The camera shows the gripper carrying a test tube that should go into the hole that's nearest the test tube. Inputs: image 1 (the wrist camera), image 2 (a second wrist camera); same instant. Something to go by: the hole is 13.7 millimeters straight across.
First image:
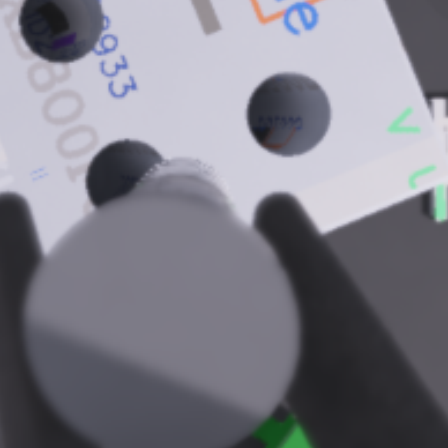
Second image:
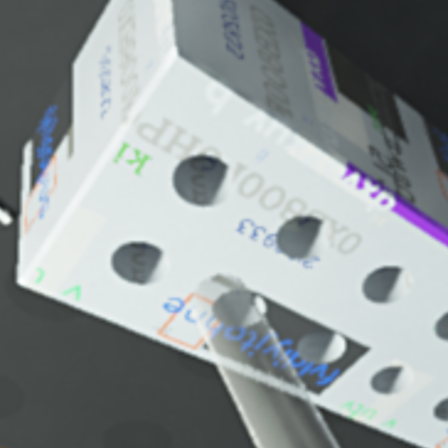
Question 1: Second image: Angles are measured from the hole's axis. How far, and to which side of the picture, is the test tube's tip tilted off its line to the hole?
13° to the left
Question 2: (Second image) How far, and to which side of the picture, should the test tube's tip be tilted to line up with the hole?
13° to the right
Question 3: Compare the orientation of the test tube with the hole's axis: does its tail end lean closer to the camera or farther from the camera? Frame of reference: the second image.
Closer
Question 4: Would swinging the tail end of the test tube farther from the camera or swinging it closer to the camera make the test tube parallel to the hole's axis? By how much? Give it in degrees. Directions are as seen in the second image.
9° farther
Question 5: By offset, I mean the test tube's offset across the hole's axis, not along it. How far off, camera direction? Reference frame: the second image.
1.5 mm too close to the camera.
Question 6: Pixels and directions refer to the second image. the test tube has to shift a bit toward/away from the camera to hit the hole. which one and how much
away, 1.5 mm
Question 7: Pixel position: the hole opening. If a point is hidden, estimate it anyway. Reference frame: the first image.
(127, 181)
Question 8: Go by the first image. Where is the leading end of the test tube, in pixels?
(183, 201)
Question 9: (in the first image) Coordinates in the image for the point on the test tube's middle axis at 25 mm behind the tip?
(180, 215)
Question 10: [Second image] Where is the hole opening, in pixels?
(203, 181)
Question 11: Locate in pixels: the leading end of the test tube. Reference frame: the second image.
(218, 298)
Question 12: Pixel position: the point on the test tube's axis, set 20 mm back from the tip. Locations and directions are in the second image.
(251, 360)
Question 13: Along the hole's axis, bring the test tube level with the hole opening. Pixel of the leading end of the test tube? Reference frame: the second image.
(204, 175)
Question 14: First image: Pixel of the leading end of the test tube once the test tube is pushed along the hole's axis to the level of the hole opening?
(120, 188)
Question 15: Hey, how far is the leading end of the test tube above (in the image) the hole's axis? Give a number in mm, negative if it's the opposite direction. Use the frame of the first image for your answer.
-1.1
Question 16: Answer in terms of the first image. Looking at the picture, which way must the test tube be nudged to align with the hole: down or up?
Up
